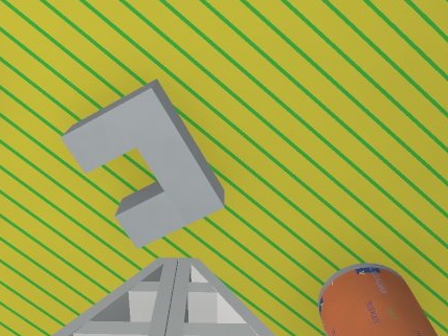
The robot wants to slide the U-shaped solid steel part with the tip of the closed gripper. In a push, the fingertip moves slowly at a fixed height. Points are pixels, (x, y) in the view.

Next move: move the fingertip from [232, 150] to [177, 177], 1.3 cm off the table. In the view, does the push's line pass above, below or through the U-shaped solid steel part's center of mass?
Below it

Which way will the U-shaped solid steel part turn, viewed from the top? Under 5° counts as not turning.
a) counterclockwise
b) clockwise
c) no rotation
b
